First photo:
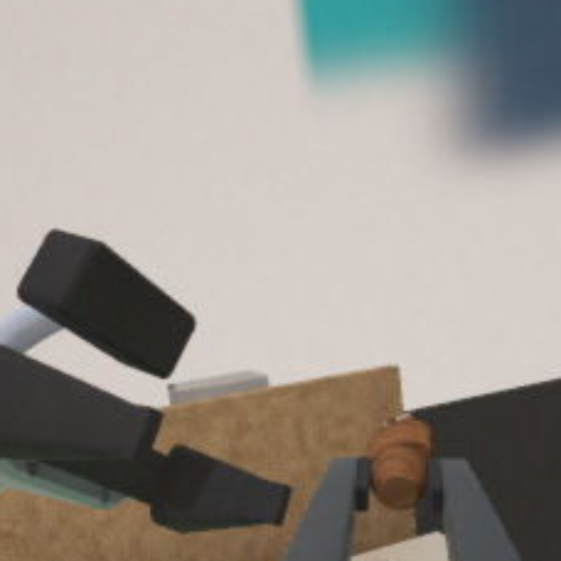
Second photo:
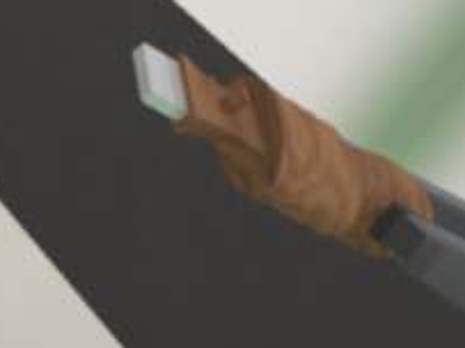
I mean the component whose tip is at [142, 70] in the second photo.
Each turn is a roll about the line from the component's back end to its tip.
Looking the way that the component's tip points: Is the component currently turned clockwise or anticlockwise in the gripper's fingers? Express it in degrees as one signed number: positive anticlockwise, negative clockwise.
25
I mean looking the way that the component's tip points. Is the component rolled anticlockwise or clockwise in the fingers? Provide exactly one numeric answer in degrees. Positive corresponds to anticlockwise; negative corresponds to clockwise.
25
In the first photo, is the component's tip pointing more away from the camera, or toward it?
away
